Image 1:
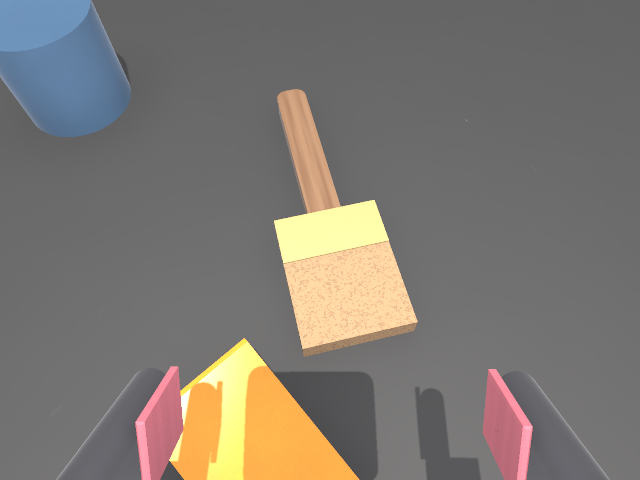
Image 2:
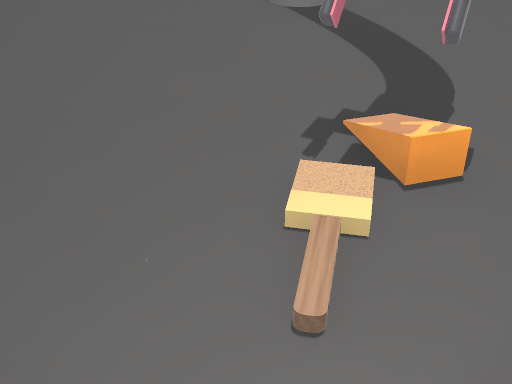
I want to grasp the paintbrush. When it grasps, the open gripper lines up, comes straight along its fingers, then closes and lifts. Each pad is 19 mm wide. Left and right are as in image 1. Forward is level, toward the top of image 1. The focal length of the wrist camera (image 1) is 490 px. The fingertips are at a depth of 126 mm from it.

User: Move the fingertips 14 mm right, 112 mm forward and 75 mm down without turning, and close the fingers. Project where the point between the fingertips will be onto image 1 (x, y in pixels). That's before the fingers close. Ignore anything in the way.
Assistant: (356, 205)

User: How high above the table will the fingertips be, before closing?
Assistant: 25 mm

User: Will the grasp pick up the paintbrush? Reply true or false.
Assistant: false

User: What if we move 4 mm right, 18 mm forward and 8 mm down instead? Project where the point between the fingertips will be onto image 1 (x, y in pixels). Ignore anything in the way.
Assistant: (344, 342)

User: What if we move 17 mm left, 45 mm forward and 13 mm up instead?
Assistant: (269, 223)

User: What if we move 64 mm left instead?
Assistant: (85, 400)

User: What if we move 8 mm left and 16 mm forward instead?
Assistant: (302, 340)

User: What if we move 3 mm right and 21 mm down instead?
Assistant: (343, 415)
